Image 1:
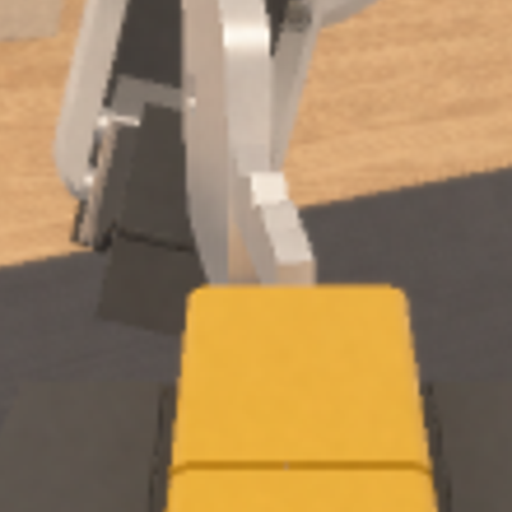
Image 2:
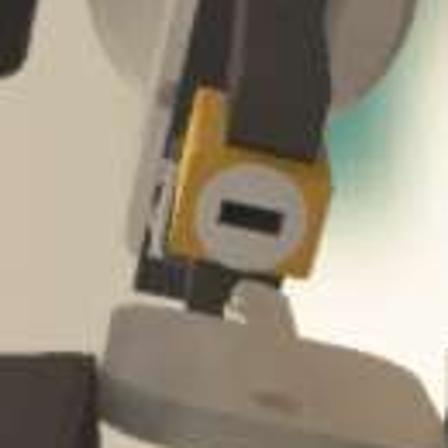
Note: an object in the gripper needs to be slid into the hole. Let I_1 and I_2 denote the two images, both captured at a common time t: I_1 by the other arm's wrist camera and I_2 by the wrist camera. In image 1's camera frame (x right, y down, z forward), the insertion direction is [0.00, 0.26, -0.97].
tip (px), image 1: (295, 276)
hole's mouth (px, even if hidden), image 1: (297, 422)
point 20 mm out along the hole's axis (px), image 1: (294, 284)
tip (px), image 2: (251, 293)
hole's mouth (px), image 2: (251, 217)
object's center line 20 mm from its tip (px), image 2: (260, 347)
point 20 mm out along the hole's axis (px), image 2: (251, 287)
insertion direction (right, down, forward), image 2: [0.02, -0.29, 0.96]
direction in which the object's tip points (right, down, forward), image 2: [-0.02, -0.13, 0.99]
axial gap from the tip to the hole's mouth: 21.3 mm
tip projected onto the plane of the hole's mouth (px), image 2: (250, 218)
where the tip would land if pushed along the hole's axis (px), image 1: (298, 421)

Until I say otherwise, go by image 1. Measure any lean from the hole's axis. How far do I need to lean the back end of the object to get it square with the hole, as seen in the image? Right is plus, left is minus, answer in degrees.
10°

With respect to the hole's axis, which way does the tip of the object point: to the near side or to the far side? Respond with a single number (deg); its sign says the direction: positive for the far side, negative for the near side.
0

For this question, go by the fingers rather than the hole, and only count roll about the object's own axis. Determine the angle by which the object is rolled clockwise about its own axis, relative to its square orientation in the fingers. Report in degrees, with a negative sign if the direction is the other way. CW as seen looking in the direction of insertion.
14

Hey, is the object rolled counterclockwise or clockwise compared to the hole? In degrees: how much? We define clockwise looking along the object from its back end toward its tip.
0 degrees
